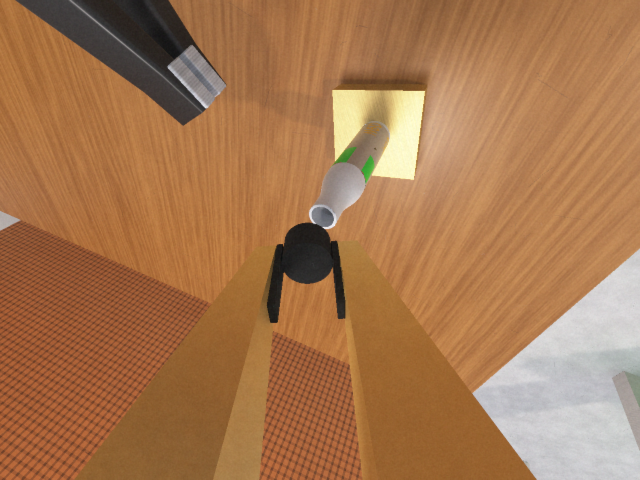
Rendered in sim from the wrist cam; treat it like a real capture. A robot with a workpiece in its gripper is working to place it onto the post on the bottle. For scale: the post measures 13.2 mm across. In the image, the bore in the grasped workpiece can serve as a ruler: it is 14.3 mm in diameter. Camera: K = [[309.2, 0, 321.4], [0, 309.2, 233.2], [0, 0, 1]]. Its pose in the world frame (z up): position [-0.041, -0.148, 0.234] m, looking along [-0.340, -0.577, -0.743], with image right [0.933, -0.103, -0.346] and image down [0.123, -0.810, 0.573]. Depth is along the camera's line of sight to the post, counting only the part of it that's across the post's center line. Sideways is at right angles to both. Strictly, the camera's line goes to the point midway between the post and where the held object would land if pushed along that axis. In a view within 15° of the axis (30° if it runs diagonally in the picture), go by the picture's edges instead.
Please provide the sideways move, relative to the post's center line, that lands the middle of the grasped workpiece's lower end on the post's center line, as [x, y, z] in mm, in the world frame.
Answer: [-1.9, -2.2, 0.0]

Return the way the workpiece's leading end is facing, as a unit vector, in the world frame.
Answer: [-0.38, -0.07, -0.92]

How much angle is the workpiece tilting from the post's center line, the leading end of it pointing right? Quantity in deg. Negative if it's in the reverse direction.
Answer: -17

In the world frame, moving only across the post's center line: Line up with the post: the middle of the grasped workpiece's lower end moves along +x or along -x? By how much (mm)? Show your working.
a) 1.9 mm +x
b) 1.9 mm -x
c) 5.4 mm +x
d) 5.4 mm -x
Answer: Move right ≈ -0.4 mm, along [0.84, -0.54, 0.00]
Move farther from the camera ≈ 2.9 mm, along [-0.54, -0.84, 0.00]
x: -0.4 × 0.84 + 2.9 × -0.54 = -1.9 mm
Answer: b

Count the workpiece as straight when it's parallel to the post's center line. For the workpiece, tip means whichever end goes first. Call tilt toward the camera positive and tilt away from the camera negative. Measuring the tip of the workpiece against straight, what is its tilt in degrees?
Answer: -16°

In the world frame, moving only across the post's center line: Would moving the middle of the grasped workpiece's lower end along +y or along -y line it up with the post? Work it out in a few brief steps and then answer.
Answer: Move right ≈ -0.4 mm, along [0.84, -0.54, 0.00]
Move farther from the camera ≈ 2.9 mm, along [-0.54, -0.84, 0.00]
y: -0.4 × -0.54 + 2.9 × -0.84 = -2.2 mm
Answer: -y

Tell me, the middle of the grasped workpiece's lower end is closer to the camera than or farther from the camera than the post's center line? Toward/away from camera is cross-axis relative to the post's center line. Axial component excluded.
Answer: closer

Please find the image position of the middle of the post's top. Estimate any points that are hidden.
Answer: [322, 217]

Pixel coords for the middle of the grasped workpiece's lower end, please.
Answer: [307, 242]

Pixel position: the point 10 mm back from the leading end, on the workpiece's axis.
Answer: [307, 257]

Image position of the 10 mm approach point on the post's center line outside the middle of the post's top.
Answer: [314, 229]

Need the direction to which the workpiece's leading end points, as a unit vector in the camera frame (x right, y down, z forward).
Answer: [-0.03, -0.52, 0.85]

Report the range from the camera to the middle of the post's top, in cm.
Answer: 13.9 cm

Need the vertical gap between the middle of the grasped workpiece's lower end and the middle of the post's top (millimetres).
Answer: 21.4

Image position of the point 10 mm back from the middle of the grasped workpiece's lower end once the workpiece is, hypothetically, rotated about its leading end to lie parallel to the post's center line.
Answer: [297, 258]

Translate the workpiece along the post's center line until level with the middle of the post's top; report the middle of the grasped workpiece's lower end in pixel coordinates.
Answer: [326, 213]
